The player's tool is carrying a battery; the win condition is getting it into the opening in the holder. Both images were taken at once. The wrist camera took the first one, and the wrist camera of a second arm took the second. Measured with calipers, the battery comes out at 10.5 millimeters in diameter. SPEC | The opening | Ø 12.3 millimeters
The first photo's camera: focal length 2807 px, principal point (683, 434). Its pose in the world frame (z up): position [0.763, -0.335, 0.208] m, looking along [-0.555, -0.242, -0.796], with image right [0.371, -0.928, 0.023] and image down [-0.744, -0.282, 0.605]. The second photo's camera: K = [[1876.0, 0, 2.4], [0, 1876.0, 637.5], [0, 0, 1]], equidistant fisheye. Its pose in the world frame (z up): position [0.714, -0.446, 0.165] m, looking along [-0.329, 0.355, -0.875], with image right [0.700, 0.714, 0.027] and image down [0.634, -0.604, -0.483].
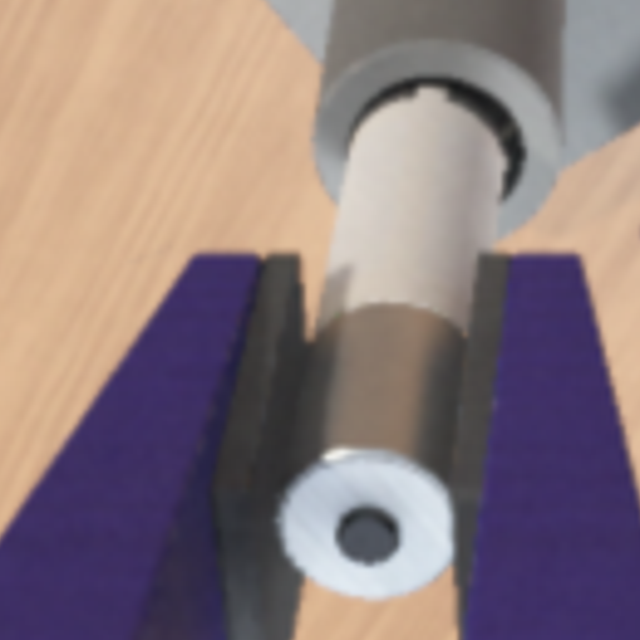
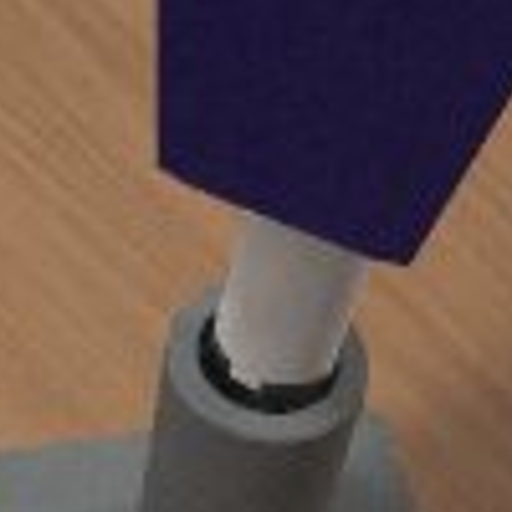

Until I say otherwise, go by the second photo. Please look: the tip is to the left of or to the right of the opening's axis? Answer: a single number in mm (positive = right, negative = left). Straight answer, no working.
+0.2

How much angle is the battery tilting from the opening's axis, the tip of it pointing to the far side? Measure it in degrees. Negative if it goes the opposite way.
-0.9

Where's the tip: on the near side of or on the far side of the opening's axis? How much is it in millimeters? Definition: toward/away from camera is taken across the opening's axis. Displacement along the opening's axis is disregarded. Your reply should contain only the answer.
0.5 mm to the far side
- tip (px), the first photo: (428, 153)
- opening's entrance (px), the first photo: (436, 152)
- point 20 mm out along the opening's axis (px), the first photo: (422, 316)
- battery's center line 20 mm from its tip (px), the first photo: (404, 305)
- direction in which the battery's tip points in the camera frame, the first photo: [0.00, -0.56, 0.83]
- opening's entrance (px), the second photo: (268, 354)
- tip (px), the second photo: (273, 347)
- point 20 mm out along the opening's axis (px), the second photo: (305, 193)
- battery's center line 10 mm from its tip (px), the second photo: (298, 271)
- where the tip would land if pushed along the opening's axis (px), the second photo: (272, 350)
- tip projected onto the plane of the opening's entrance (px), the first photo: (428, 150)

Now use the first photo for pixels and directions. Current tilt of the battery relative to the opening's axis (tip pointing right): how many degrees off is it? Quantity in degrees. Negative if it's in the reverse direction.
+1.7

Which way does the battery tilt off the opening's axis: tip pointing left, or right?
right
